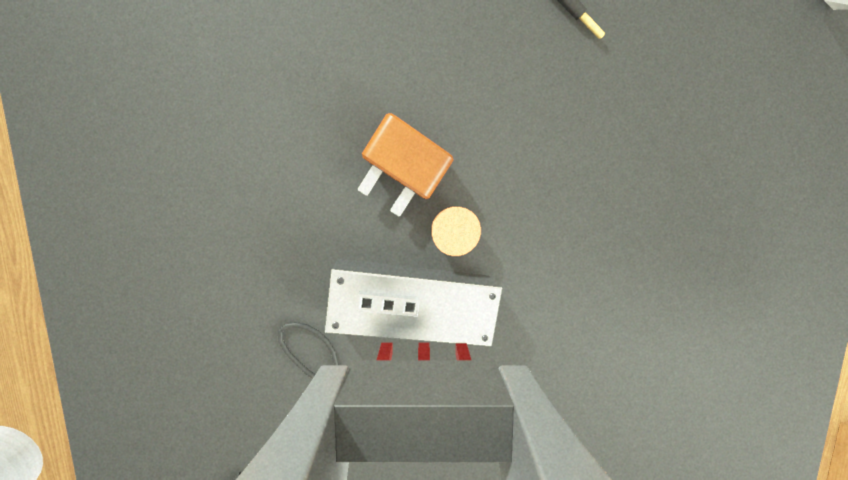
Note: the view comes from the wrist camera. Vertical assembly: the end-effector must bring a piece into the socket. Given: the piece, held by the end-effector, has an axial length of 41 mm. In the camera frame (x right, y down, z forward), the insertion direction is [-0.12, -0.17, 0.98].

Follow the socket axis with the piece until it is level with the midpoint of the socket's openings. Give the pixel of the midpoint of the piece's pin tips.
(406, 279)
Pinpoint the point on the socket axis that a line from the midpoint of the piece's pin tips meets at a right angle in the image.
(393, 390)
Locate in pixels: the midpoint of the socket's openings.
(388, 305)
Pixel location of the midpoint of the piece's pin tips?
(424, 347)
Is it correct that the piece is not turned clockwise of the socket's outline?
Yes
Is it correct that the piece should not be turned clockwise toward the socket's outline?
No
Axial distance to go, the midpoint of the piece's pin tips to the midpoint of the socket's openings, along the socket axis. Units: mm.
78.2 mm
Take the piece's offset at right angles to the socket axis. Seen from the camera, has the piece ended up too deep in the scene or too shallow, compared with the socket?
Too shallow
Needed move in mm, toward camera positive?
-13.2 mm
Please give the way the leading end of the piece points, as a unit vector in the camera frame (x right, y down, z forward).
[0.00, -0.13, 0.99]
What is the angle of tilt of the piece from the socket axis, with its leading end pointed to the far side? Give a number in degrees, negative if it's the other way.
3
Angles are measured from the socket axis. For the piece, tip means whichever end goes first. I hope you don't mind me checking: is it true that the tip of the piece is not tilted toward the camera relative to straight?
Yes
